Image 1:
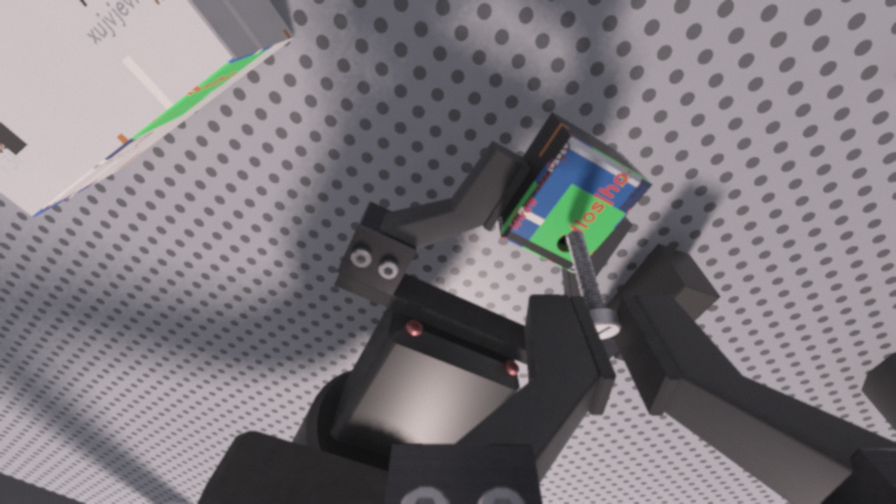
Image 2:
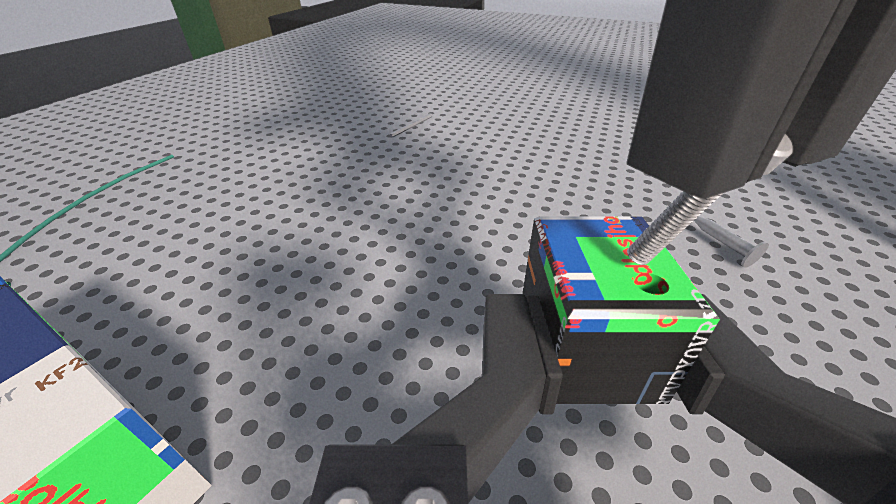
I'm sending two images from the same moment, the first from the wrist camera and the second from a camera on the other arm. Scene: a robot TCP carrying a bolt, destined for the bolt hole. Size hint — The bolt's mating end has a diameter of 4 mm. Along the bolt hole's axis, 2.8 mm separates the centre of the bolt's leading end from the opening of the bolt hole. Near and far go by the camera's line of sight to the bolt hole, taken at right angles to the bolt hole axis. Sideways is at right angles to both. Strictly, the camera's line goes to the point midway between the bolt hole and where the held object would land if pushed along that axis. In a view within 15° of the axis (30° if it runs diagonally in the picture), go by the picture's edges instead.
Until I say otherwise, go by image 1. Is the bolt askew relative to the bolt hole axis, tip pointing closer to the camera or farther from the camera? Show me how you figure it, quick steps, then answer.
If it were straight, the bolt would be seen about 34° from end-on
It's seen about 53° from end-on
Its tail end leans 53 - 34 = 19° farther from the camera, so its tip points closer to the camera
=> closer

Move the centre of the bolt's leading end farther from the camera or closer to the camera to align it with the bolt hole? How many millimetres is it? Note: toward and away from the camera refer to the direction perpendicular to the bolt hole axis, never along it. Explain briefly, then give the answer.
Image 1: tip at (574, 235), bolt hole at (567, 243)
Image 2: tip at (637, 255), bolt hole at (651, 283)
Let g be the gap along the axis, d the offset away from image 1's camera, and s the offset to the right in image 1
s ≈ 2.3 mm
In image 1 it looks -1.2 mm out along the axis: 0.56 g + 0.83 d - 0.02 s = -1.2
In image 2 it looks 3.5 mm out along the axis: 0.81 g + 0.01 d + 0.59 s = 3.5
Solving: g = 2.7 mm, d = -3.2 mm
=> 3.2 mm farther

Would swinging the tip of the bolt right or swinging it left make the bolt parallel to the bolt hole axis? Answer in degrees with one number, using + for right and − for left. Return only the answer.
-7

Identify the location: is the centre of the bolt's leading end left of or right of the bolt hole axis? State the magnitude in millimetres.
2.3 mm right
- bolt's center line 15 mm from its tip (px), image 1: (589, 289)
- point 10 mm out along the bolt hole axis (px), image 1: (577, 266)
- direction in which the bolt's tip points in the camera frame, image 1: [-0.01, -0.80, 0.61]
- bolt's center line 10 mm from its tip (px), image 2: (677, 216)
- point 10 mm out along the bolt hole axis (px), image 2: (672, 232)
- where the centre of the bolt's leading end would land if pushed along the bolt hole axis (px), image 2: (632, 268)
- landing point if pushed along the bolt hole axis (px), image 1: (572, 229)

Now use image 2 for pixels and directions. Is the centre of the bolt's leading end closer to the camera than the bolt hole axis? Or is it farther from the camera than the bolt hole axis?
farther

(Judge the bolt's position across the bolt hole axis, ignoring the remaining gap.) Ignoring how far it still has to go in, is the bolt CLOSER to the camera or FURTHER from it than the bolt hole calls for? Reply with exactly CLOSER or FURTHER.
FURTHER

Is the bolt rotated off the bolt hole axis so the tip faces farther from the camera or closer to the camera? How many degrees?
8° farther

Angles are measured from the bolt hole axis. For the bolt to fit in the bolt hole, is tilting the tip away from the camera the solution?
No
